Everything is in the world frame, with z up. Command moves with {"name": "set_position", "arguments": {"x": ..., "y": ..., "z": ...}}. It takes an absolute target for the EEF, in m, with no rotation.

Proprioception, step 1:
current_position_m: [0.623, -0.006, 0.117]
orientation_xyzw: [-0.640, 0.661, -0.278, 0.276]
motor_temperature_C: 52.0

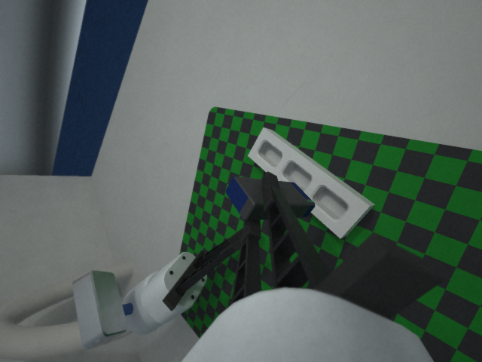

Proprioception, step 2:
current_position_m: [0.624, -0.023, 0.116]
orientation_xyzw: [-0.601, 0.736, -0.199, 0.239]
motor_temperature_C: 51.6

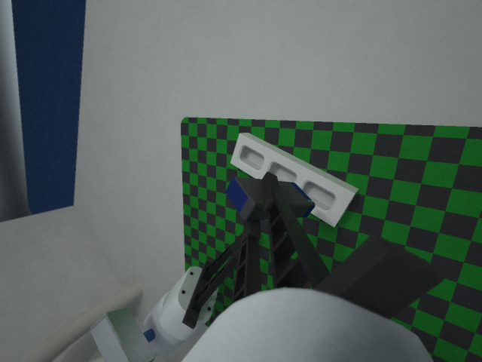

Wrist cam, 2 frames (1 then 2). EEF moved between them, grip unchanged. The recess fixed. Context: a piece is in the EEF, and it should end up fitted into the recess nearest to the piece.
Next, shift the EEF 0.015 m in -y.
{"name": "set_position", "arguments": {"x": 0.624, "y": -0.038, "z": 0.116}}
